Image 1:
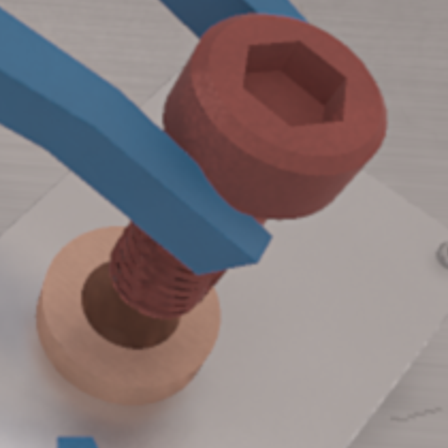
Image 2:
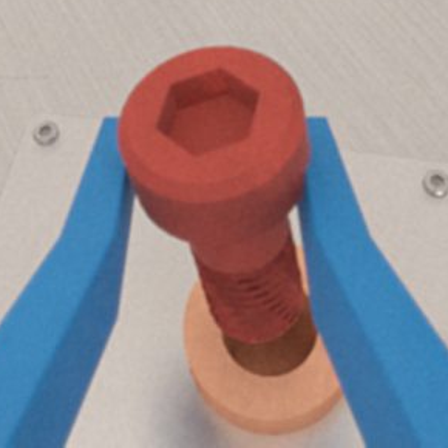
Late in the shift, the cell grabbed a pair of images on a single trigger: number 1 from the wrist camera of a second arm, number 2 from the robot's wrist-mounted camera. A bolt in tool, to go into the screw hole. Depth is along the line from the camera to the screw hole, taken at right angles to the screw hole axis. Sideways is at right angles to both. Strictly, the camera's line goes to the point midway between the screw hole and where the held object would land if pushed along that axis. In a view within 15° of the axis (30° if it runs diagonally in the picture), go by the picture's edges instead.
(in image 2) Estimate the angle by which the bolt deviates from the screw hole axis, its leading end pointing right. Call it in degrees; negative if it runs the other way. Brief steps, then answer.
Leading end at (256, 296)
30 mm back along its center line: (229, 192)
If it were straight, that would be at (247, 210)
The difference has a component of 16.7 px left
At about 7.07 px/mm, that's 16.7 / 7.07 = 2.4 mm
Its top leans asin(2.4 / 30) = 5° that way, so its leading end points right
So: 5
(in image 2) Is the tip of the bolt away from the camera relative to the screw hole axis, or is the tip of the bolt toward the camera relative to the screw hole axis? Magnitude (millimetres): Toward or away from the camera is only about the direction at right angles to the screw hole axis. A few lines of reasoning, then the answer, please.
Image 2: leading end at (256, 296), screw hole at (269, 324)
Image 1: leading end at (155, 276), screw hole at (131, 302)
Let g be the gap along the axis, d the offset away from image 2's camera, and s the offset to the right in image 2
s ≈ -1.7 mm
In image 2 it looks 4.2 mm out along the axis: 0.35 g + 0.94 d + 0.01 s = 4.2
In image 1 it looks 5.4 mm out along the axis: 0.49 g - 0.04 d - 0.87 s = 5.4
Solving: g = 8.1 mm, d = 1.5 mm
So: away, 1.5 mm
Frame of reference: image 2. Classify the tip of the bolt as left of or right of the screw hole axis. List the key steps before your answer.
Leading end at (256, 296), screw hole at (269, 324)
Gap along the axis ≈ 8.2 mm
Pushed straight in, it lands at (258, 316)
Its miss has a component of 10.2 px left
Scale that way ≈ 5.93 px/mm
Offset = 10.2 / 5.93 = 1.7 mm
So: left
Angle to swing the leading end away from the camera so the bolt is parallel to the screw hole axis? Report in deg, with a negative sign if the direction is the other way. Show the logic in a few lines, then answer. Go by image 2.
Leading end at (256, 296)
30 mm back along its center line: (229, 192)
If it were straight, that would be at (247, 210)
The difference has a component of 19.5 px away from the camera
At about 6.63 px/mm, that's 19.5 / 6.63 = 2.9 mm
Its top leans asin(2.9 / 30) = 6° that way, so its leading end points toward the camera
So: 6
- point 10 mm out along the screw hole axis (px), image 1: (144, 274)
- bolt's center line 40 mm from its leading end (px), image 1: (263, 126)
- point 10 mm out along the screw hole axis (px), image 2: (267, 300)
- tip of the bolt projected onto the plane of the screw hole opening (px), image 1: (144, 299)
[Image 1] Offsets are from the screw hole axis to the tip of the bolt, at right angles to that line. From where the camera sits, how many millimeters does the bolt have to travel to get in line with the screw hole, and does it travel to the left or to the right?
1.6 mm, to the left
